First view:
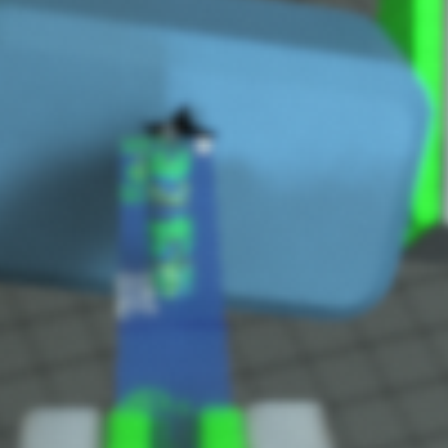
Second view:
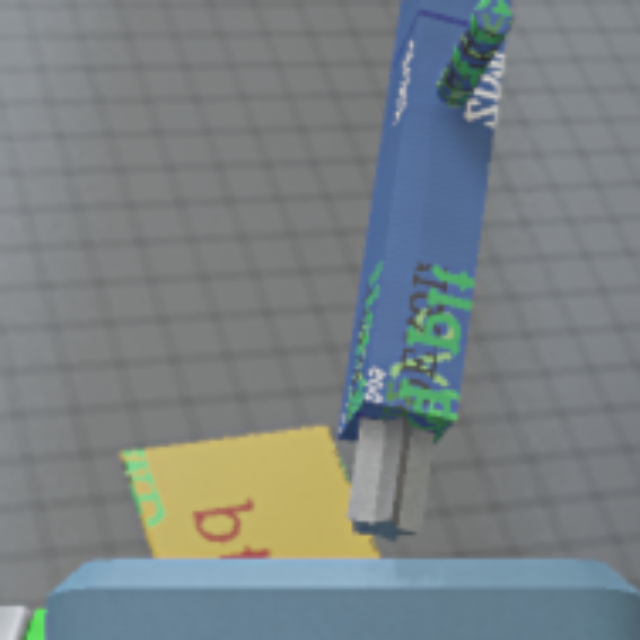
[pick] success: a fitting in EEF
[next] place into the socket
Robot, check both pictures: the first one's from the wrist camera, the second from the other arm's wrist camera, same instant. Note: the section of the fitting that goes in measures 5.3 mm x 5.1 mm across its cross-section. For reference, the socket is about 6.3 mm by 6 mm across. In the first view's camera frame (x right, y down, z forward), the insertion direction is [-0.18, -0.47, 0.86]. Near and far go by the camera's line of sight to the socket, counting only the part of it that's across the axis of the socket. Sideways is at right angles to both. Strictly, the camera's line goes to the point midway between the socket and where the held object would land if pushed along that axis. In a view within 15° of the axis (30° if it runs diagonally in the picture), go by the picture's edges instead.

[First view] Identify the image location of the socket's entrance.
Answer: (177, 140)
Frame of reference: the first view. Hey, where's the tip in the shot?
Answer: (166, 152)
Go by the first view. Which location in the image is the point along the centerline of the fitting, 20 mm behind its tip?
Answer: (170, 265)
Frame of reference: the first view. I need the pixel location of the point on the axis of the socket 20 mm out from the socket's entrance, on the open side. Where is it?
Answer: (223, 239)
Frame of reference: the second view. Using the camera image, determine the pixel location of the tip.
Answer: (381, 529)
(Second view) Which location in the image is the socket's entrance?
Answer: (360, 577)
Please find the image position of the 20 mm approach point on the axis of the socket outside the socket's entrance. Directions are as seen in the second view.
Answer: (360, 300)
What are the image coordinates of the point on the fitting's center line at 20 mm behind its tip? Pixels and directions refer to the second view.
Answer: (417, 265)
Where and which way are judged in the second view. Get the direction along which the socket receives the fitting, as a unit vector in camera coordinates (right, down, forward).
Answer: [0.00, 0.99, -0.14]
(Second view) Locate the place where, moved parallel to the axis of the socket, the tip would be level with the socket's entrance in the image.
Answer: (381, 577)
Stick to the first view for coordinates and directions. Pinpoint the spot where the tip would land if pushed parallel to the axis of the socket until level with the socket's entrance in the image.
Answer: (160, 137)
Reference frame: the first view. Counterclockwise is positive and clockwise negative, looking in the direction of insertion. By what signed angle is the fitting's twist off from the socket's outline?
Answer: +12.6°
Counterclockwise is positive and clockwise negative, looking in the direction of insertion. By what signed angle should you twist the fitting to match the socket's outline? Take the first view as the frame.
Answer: -12.6°
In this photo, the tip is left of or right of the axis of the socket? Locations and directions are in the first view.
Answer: left
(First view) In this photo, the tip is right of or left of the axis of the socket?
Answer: left
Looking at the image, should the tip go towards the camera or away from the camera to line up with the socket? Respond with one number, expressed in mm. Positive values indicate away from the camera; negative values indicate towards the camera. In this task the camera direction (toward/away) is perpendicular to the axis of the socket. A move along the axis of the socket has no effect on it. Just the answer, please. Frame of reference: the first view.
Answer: 0.9
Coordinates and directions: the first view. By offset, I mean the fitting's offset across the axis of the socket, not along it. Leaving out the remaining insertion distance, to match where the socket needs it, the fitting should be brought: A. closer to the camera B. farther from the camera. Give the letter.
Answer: B
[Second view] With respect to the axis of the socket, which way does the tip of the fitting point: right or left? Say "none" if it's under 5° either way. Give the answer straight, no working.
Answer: left
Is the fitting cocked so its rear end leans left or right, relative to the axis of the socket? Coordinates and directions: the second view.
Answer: right
